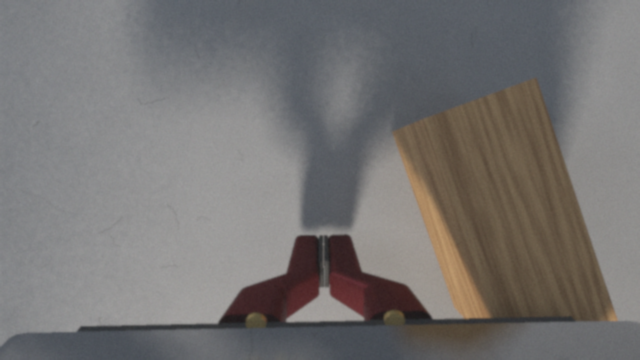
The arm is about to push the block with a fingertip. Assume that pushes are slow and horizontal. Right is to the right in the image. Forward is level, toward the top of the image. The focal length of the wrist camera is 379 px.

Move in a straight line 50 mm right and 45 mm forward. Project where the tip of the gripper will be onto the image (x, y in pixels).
(457, 128)

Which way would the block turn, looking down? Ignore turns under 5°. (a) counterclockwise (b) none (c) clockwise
c
